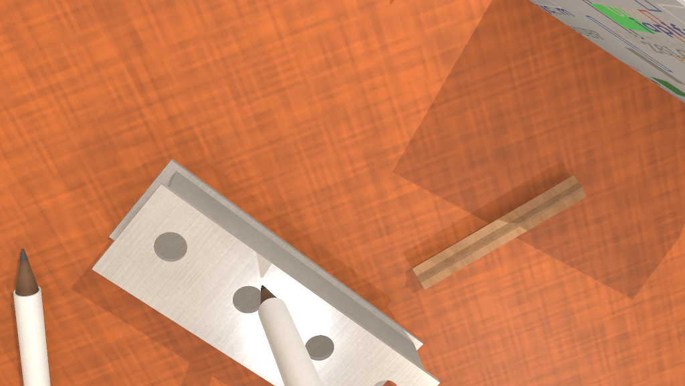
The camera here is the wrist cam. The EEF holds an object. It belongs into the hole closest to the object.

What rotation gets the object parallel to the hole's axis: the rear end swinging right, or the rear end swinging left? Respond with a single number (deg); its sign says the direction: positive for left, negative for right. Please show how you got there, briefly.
Leading end at x=262, y=286
50 mm back along its center line: x=299, y=376
If it were straight, that would be at x=264, y=380
The difference has a component of 35.9 px right
At about 3.97 px/mm, that's 35.9 / 3.97 = 9.0 mm
Its rear end leans asin(9.0 / 50) = 10° that way, so its leading end points left
Answer: +10
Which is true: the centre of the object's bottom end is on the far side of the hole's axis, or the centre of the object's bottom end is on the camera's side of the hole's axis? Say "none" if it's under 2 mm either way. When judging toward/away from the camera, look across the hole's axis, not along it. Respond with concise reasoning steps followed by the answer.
Leading end at x=262, y=286, hole at x=248, y=299
Gap along the axis ≈ 3.1 mm
Pushed straight in, it lands at x=262, y=282
Its miss has a component of 17.6 px towards the camera
Scale that way ≈ 2.71 px/mm
Offset = 17.6 / 2.71 = 6.5 mm
Answer: camera's side
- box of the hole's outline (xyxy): [232, 285, 264, 313]
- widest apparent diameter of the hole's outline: 31 px
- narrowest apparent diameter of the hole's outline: 27 px
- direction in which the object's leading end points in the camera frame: [-0.30, -0.33, 0.90]
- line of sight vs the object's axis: 30 deg
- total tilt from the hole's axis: 10 deg
